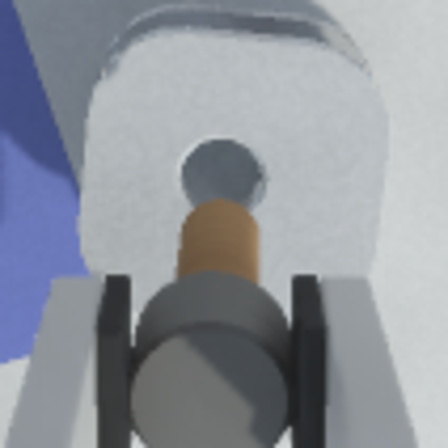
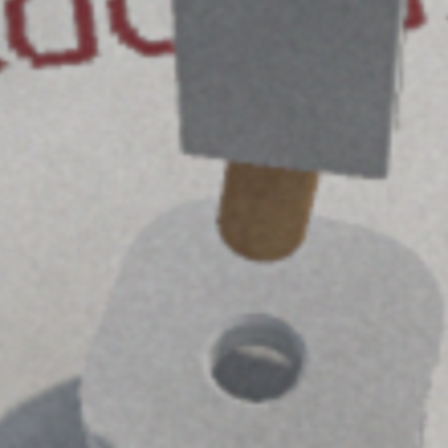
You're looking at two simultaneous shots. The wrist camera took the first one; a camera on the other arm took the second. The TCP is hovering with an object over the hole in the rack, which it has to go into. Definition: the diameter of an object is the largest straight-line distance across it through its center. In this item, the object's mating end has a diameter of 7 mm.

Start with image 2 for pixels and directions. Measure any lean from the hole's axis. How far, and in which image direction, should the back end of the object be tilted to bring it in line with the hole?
5° to the left

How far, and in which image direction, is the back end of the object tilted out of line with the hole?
5° to the right
